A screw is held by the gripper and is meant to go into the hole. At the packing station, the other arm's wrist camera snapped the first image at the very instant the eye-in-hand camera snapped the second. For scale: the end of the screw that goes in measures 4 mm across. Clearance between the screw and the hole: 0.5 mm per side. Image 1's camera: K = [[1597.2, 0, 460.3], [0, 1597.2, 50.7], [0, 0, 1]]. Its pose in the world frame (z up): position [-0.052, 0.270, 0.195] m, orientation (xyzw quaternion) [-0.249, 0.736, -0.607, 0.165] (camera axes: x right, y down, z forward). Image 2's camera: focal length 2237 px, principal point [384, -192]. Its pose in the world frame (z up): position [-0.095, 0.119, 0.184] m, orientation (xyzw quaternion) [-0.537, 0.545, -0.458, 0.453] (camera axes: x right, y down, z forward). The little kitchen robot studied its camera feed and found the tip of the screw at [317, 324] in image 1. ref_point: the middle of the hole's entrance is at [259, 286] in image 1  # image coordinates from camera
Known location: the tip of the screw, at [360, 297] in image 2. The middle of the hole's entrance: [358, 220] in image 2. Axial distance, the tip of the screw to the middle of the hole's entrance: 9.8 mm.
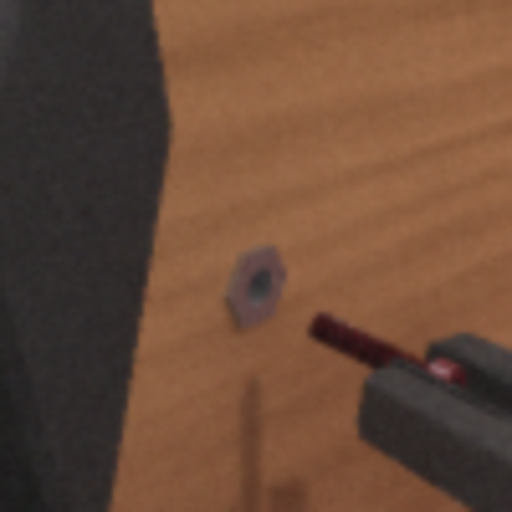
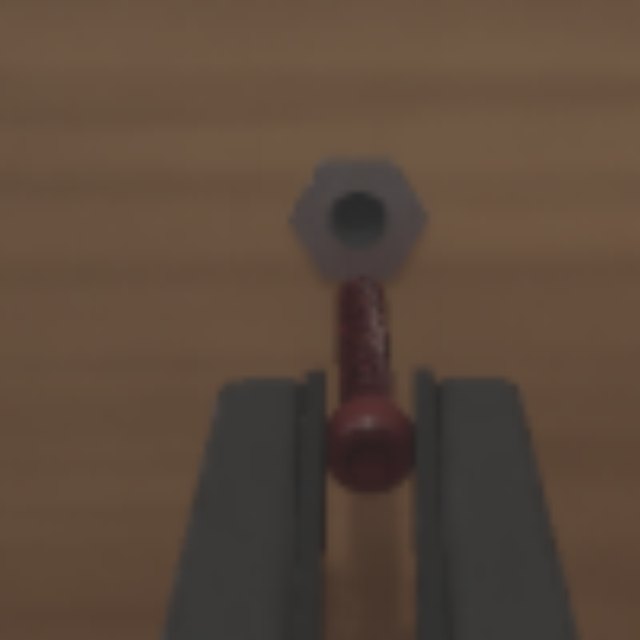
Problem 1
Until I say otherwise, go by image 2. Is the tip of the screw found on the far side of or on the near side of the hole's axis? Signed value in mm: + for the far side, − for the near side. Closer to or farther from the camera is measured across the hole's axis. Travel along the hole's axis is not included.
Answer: +3
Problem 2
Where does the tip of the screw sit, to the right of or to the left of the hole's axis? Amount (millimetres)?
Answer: 0 mm
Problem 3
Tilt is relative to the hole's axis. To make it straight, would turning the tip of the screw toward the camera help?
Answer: No
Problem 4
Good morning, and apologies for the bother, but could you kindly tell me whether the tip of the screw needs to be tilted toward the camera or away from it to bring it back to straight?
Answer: Away
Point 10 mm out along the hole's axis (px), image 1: [318, 305]
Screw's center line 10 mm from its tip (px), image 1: [379, 355]
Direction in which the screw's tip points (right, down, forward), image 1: [-0.82, -0.31, 0.48]
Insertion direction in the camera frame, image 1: [-0.82, -0.17, 0.55]
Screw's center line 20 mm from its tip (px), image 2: [369, 449]
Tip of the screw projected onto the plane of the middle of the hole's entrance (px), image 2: [359, 251]
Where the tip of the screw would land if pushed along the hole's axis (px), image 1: [259, 305]
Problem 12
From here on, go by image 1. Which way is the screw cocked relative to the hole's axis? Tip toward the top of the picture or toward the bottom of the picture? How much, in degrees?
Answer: Up, 7 degrees
